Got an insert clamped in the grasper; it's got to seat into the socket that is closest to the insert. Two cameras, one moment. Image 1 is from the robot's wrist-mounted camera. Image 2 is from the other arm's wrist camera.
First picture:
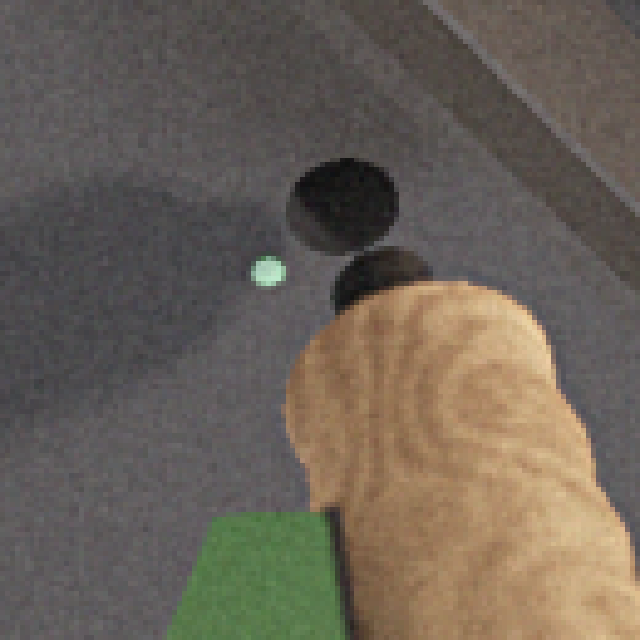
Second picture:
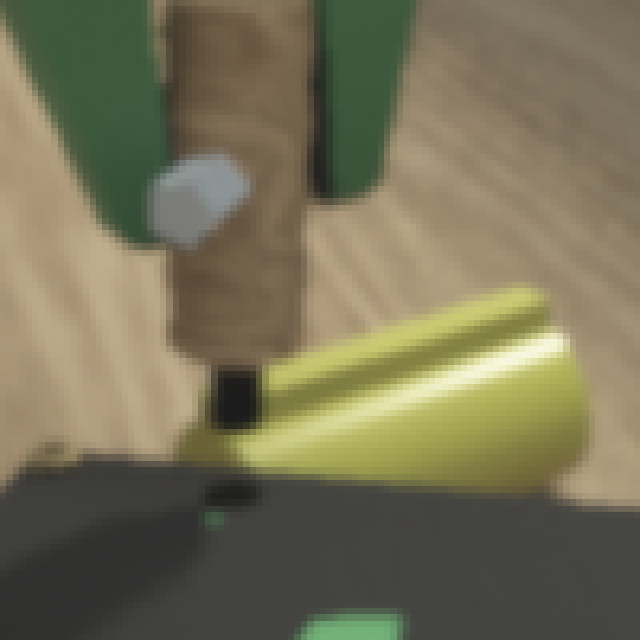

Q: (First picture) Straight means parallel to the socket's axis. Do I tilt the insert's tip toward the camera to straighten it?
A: No.
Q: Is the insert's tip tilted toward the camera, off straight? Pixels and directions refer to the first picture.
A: Yes.
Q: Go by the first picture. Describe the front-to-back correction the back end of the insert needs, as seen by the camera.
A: Leaning toward the camera
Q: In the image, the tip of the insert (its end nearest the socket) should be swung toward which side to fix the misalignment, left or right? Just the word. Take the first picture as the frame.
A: right
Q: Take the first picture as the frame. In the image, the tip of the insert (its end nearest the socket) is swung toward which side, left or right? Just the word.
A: left
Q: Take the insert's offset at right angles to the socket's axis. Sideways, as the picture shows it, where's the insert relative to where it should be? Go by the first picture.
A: Too far right
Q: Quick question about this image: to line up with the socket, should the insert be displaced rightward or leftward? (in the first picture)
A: It should be displaced leftward.
